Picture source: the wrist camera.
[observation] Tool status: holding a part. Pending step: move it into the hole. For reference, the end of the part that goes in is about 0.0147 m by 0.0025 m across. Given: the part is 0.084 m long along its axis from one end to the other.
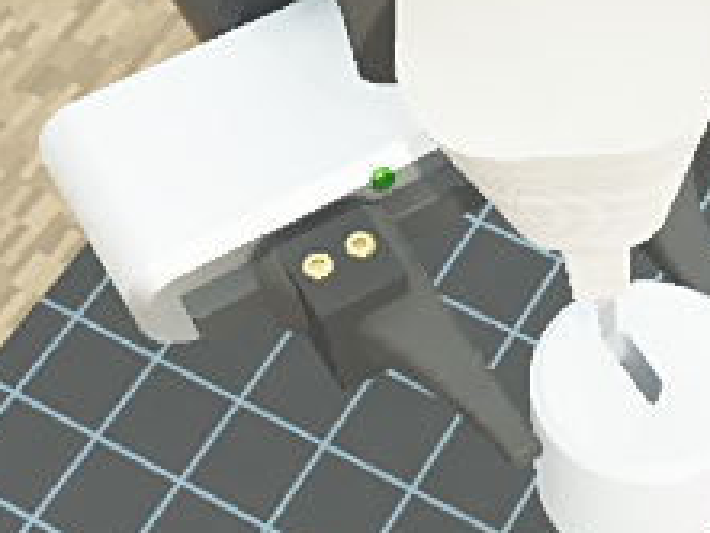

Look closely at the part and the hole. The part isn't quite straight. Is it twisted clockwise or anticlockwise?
clockwise
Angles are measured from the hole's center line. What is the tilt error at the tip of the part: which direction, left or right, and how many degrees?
Right, 4°
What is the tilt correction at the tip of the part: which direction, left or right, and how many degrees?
Left, 4°
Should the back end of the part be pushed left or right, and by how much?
Right, 4°
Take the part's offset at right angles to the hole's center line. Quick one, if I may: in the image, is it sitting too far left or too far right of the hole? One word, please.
left
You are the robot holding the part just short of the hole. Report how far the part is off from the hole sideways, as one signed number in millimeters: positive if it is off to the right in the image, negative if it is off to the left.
-4.7 mm
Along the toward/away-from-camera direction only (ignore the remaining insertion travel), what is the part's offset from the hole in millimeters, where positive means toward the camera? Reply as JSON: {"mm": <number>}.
{"mm": -8.2}
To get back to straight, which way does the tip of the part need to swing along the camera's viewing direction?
Toward the camera
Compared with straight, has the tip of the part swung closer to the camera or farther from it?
farther
